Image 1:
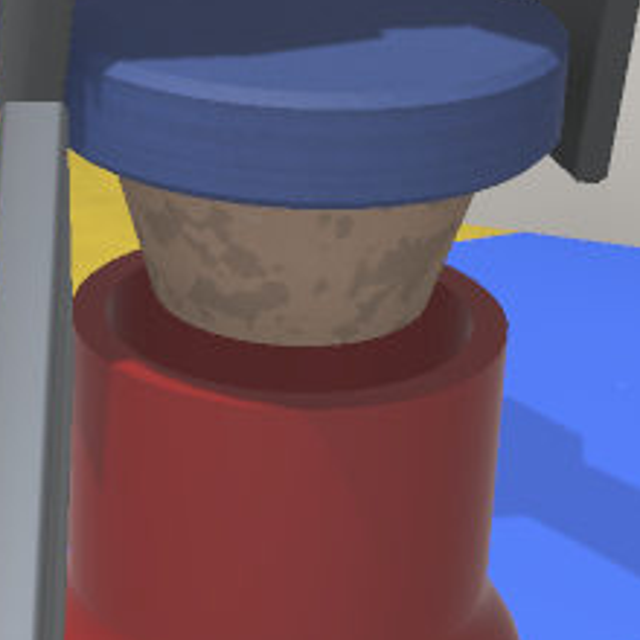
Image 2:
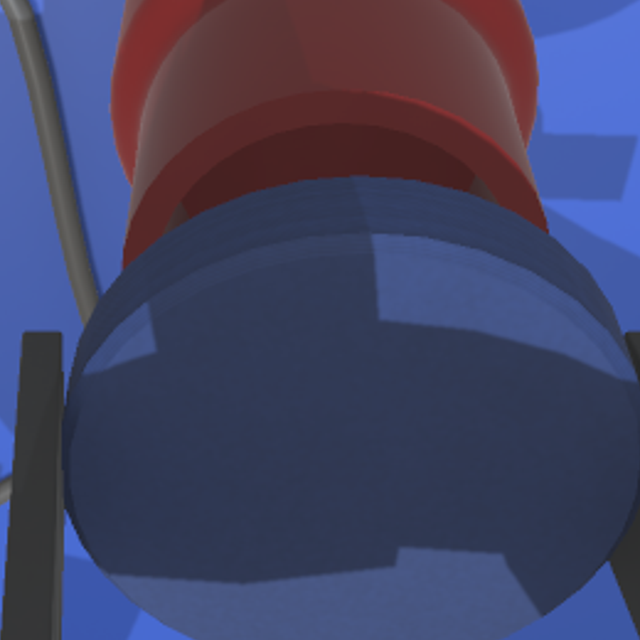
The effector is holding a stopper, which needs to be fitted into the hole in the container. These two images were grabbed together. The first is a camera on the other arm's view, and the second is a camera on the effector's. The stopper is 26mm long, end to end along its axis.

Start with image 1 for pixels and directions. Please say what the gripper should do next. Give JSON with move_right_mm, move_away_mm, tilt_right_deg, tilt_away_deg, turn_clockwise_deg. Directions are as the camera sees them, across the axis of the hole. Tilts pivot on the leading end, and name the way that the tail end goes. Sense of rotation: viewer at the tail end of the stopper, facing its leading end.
{"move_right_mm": 0.0, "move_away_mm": 0.1, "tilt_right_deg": 0, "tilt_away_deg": 0, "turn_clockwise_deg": 0}

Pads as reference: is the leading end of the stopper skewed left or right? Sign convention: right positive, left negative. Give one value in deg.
5
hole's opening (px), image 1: (288, 312)
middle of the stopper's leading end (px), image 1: (290, 288)
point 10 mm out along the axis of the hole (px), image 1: (293, 208)
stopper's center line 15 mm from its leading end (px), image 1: (298, 129)
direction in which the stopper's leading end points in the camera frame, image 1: [-0.02, 0.93, 0.36]
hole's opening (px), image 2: (332, 282)
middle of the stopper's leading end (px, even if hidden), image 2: (333, 298)
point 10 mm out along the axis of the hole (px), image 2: (336, 348)
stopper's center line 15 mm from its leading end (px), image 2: (340, 402)
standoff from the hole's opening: 2 mm
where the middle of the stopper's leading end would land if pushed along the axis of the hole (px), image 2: (332, 284)
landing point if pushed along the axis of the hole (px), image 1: (289, 312)
